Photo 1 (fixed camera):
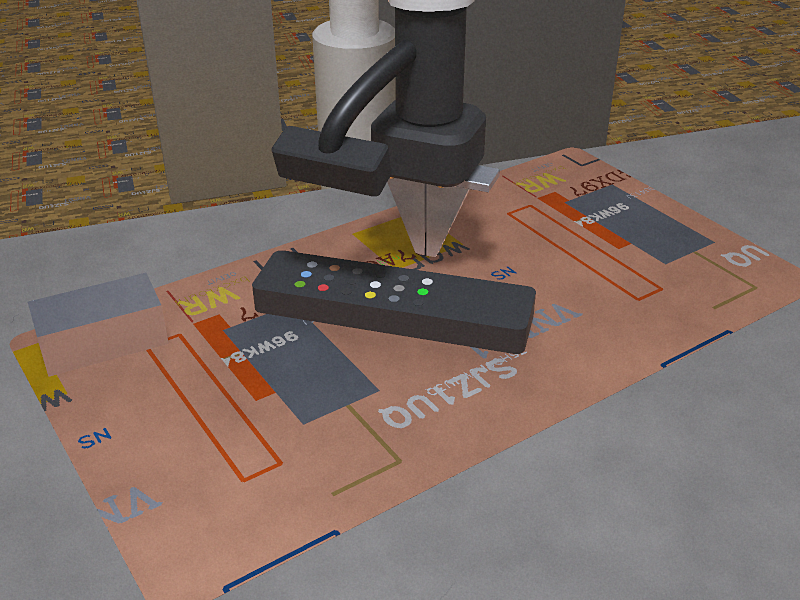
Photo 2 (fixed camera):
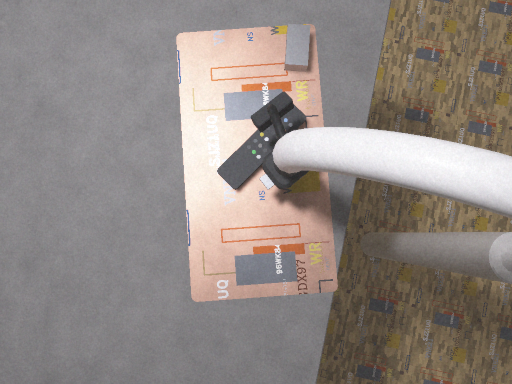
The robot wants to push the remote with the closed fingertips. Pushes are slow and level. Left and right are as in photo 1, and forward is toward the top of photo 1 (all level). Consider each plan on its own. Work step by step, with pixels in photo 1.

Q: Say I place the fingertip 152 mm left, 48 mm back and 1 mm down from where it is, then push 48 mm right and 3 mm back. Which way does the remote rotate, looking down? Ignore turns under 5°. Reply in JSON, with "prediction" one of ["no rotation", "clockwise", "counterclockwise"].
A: Center of mass: (393, 299)
Path: (201, 295) to (272, 297)
Looking along the push, its line passes 2 mm left of the center of mass.
That leaves almost no lever to turn it.
Answer: {"prediction": "no rotation"}

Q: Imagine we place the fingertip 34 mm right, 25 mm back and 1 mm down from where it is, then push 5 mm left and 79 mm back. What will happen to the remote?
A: Center of mass: (393, 299)
Path: (476, 274) to (476, 346)
Looking along the push, its line passes 55 mm left of the center of mass.
Pushing on the left turns it clockwise.
Answer: It slides, and turns clockwise by about 30° (seen from above).

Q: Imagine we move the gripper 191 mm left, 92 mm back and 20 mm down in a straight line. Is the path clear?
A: Path of the gripper's tip: (426, 254) to (132, 359)
Height above the table: 8 mm to -12 mm
After 51 mm, a finger hits the remote at (377, 264).
Answer: No.

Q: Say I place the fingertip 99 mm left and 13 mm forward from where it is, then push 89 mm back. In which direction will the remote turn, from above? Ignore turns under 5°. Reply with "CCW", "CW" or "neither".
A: Center of mass: (393, 299)
Path: (289, 244) to (276, 318)
Looking along the push, its line passes 75 mm right of the center of mass.
Pushing on the right turns it counterclockwise.
Answer: CCW

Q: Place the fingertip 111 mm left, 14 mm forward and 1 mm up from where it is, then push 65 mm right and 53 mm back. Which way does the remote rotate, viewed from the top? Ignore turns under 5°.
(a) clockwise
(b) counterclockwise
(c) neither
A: Center of mass: (393, 299)
Path: (271, 242) to (359, 284)
The line of the push goes through the center of mass.
The fingertip meets that side 66° from head-on, so it slides along it, and the force ends up right of the center of mass.
That turns it counterclockwise.
Answer: b

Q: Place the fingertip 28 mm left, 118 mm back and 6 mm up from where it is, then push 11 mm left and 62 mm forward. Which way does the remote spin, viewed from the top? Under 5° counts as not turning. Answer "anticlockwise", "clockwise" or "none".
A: Center of mass: (393, 299)
Path: (385, 352) to (369, 293)
Looking along the push, its line passes 15 mm left of the center of mass.
Pushing on the left turns it clockwise.
Answer: clockwise
